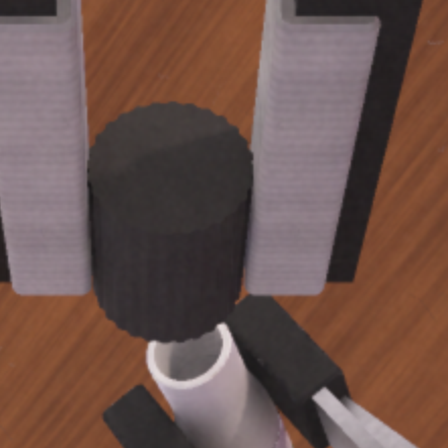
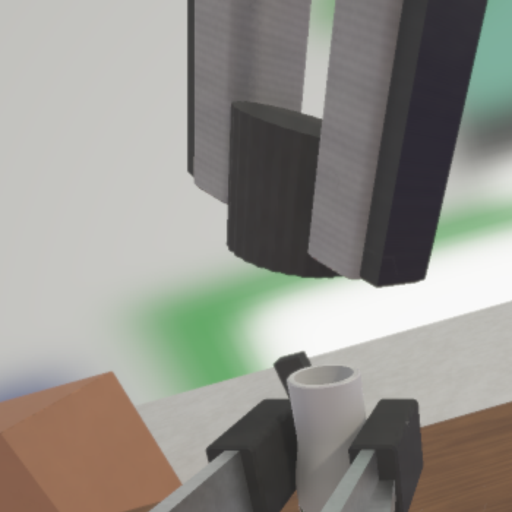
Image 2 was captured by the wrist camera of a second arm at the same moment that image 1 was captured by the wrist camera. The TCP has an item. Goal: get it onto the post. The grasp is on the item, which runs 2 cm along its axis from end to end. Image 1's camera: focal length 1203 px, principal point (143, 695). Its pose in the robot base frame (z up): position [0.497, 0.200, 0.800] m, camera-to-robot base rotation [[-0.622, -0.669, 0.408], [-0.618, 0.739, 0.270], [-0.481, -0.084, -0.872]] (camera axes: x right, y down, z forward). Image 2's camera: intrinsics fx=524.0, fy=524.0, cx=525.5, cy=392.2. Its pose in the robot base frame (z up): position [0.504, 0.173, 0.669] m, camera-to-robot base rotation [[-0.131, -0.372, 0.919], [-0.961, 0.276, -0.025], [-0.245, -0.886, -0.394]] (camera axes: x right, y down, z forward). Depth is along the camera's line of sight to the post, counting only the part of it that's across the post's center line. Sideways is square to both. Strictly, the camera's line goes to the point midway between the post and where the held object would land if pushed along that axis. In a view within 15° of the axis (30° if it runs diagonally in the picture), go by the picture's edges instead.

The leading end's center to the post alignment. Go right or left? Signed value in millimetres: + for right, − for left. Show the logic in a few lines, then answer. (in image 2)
Leading end at (294, 254), post at (324, 374)
Gap along the axis ≈ 23.5 mm
Pushed straight on, it lands at (315, 386)
Its miss has a component of 10.4 px left
Scale that way ≈ 5.72 px/mm
Offset = 10.4 / 5.72 = 1.8 mm
Answer: 1.8
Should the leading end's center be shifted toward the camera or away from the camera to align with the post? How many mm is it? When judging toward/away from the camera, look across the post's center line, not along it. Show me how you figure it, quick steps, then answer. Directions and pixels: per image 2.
Image 2: leading end at (294, 254), post at (324, 374)
Image 1: leading end at (167, 281), post at (187, 348)
Let g be the gap along the axis, d the offset away from image 2's camera, and s the offset to the right in image 2
s ≈ -1.8 mm
In image 2 it looks 20.3 mm out along the axis: 0.95 g + 0.32 d = 20.3
In image 1 it looks 1.7 mm across the axis (right is positive): -0.54 d + 0.84 s = 1.7
Solving: g = 23.4 mm, d = -5.9 mm
Answer: Away, 5.9 mm
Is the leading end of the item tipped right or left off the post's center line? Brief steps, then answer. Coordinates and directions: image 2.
Leading end at (294, 254)
20 mm back along its center line: (307, 124)
If it were straight, that would be at (273, 118)
The difference has a component of 32.7 px right
At about 7.27 px/mm, that's 32.7 / 7.27 = 4.5 mm
Its back end leans asin(4.5 / 20) = 13° that way, so its leading end points left
Answer: Left
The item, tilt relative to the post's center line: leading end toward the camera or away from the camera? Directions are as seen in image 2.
Away
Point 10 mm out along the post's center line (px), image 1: (168, 311)
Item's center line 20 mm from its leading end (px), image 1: (170, 167)
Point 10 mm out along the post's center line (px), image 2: (316, 324)
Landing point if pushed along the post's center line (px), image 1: (213, 372)
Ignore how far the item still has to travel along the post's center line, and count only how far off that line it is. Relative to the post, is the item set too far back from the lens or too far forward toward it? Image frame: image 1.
Too far forward toward the lens, 6.0 mm.
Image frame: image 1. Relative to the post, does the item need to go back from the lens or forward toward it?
Back from the lens, 6.0 mm.
